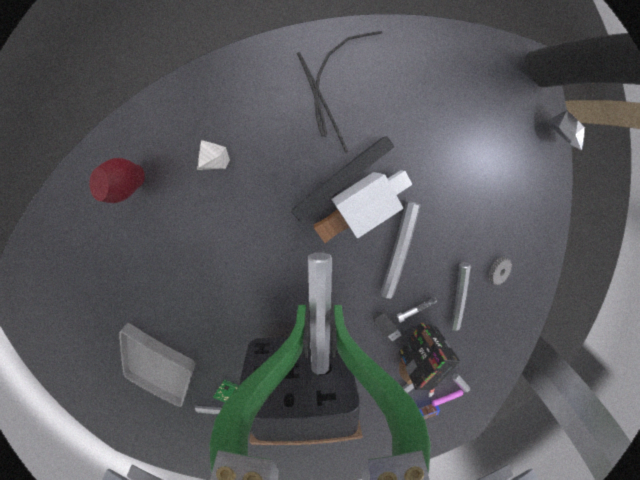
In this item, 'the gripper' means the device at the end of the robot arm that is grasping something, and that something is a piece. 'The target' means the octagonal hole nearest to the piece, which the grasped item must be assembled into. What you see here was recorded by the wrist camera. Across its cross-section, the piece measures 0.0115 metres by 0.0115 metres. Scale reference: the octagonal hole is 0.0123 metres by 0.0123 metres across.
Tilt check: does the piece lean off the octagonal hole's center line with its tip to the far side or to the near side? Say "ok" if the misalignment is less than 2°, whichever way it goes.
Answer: ok
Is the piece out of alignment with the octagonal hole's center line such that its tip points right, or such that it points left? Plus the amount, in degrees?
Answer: left, 5°
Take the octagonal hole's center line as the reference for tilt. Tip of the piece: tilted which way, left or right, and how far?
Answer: 5° to the left
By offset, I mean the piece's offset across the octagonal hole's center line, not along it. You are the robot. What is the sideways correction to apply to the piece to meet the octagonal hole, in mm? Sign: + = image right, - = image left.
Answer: +2.1 mm
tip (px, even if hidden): [319, 368]
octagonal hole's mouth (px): [323, 368]
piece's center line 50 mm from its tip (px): [319, 313]
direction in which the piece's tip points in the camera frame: [0.00, 0.94, 0.34]
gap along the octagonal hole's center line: 1.8 mm
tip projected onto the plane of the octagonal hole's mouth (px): [320, 369]
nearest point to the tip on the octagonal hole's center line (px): [322, 366]
